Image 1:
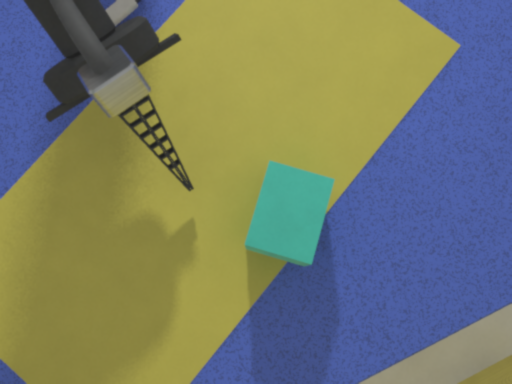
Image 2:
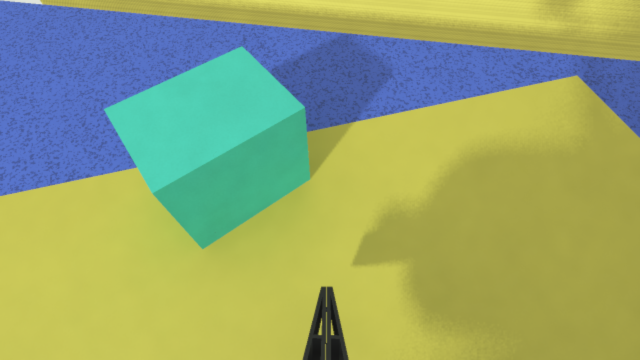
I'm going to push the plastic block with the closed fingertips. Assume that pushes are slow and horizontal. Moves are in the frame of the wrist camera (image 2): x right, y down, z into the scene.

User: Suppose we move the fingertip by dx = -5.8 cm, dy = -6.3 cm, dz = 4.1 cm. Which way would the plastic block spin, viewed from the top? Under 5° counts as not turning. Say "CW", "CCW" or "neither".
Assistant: neither

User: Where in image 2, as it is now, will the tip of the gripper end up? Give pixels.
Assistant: (227, 164)

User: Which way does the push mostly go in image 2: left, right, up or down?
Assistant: up

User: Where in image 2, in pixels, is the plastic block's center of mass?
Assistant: (222, 149)

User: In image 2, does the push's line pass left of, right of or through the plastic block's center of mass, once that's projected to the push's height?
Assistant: Through it
